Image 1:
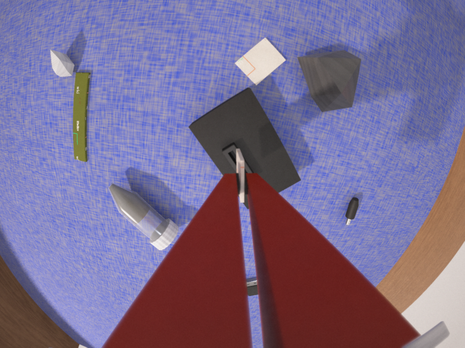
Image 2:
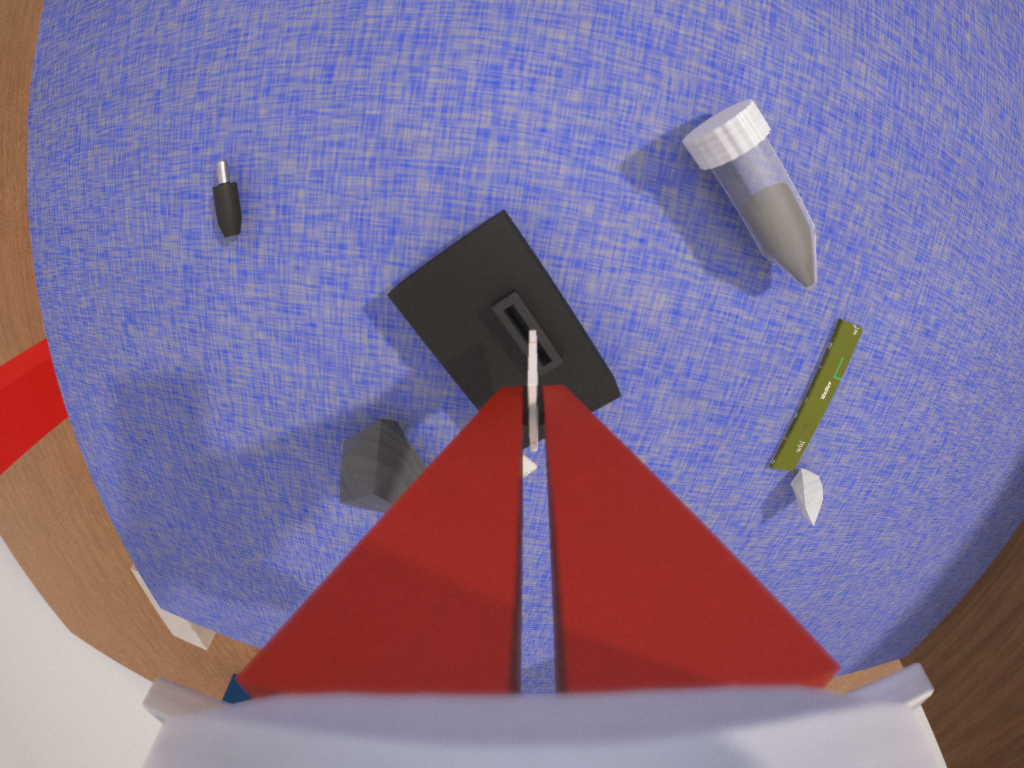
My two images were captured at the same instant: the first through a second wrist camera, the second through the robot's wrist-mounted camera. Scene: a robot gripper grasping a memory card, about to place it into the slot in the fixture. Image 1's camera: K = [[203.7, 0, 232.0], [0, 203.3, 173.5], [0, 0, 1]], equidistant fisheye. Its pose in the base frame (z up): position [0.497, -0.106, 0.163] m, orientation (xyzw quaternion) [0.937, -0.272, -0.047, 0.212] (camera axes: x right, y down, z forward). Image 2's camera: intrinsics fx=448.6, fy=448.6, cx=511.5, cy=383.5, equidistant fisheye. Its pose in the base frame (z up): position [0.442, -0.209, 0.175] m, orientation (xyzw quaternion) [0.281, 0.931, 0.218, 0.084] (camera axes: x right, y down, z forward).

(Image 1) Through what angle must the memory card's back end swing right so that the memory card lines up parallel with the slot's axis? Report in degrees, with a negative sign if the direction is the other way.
-2
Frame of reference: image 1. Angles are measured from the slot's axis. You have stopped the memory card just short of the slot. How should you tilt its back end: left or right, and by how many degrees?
Left, 2°
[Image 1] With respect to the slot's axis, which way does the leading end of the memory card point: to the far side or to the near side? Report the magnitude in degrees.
7° to the far side
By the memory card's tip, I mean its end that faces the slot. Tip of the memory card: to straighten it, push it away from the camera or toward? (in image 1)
Toward
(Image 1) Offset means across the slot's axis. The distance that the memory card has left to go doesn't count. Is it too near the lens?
Yes
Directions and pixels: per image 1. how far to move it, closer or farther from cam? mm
farther, 5.0 mm
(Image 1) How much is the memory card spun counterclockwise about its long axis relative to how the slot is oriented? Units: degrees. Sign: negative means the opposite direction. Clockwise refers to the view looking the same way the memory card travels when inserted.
-31
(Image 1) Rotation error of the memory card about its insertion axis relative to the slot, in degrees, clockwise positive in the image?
+31
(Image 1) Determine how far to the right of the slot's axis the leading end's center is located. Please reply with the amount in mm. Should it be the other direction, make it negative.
-1.1
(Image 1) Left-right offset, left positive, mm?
1.1 mm
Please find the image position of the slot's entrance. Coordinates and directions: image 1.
[239, 165]
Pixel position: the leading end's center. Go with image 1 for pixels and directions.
[238, 165]
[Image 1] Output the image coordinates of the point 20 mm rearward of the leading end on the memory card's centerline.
[240, 175]
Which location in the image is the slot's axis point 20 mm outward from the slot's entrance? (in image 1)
[241, 177]
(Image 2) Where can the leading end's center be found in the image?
[533, 361]
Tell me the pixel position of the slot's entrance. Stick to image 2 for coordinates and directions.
[528, 336]
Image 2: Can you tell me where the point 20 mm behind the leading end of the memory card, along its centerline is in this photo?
[533, 395]
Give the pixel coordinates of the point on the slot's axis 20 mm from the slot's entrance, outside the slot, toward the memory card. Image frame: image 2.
[528, 358]
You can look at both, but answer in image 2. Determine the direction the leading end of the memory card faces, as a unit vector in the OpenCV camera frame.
[0.05, -0.56, 0.83]
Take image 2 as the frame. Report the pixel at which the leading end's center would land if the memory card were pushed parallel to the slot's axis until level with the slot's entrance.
[533, 348]
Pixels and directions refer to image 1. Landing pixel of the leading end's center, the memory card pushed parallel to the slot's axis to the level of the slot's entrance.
[237, 159]
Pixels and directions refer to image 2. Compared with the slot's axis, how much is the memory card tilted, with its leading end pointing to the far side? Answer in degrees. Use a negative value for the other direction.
-7
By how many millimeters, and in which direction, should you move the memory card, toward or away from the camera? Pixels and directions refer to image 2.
4.8 mm toward the camera
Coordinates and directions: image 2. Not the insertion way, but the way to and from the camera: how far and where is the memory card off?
4.8 mm too far from the camera
